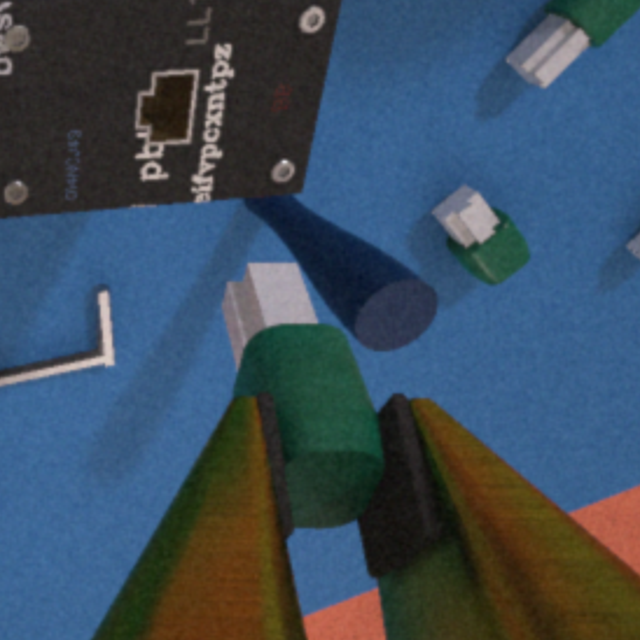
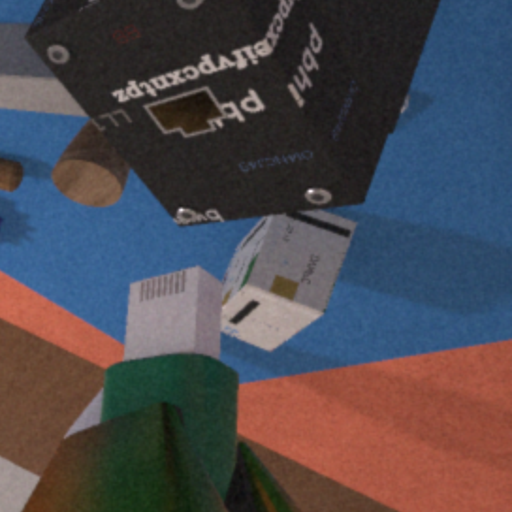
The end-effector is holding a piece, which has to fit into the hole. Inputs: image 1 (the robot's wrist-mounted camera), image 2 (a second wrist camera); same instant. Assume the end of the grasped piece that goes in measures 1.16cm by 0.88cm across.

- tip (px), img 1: [263, 292]
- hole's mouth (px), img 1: [171, 108]
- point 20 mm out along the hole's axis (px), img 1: [216, 148]
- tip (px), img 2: [175, 282]
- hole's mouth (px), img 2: [184, 111]
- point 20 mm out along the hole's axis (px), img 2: [146, 194]
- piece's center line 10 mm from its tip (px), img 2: [171, 340]
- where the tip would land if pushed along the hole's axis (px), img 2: [258, 87]
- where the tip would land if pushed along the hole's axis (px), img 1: [166, 182]
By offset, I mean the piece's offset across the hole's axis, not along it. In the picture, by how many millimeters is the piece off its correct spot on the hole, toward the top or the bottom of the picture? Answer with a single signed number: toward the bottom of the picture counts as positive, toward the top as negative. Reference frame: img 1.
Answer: +14.1 mm
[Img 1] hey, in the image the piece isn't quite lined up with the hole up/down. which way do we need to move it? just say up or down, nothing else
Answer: up
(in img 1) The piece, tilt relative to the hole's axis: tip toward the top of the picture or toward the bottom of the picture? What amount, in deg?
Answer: 12 degrees up
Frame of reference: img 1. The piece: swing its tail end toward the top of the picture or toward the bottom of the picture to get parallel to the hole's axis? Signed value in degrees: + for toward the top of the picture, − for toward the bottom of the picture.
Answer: 12
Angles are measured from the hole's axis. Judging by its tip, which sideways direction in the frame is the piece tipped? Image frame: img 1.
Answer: Right
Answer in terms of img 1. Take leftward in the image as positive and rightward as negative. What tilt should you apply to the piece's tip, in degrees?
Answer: 11°
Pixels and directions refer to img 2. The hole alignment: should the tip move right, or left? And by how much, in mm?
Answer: 10.0 mm left
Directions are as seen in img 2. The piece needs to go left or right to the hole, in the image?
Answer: Left
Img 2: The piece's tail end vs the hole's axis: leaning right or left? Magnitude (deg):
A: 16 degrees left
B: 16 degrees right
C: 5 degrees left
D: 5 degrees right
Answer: B
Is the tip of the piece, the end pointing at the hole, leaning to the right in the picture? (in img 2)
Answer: No
